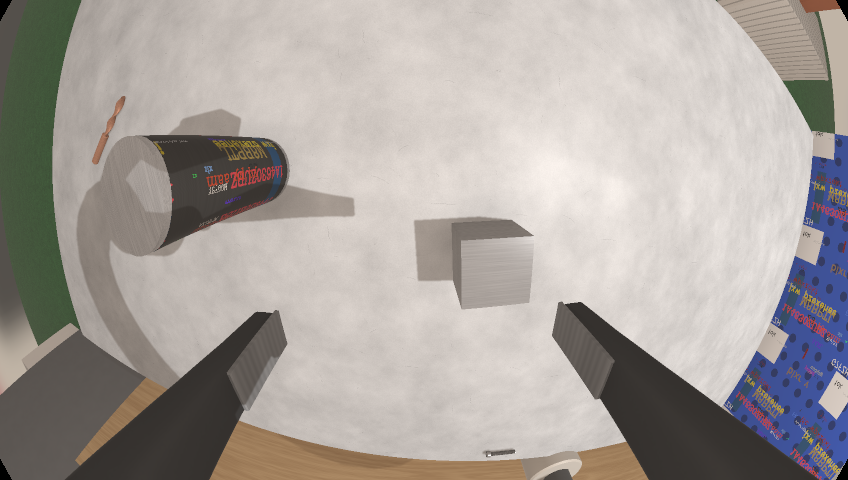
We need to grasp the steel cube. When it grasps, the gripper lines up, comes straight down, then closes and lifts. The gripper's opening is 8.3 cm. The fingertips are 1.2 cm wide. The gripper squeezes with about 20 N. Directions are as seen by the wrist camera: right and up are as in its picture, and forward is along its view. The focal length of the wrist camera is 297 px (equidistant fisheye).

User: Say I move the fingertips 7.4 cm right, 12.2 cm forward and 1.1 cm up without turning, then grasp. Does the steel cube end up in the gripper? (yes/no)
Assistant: no
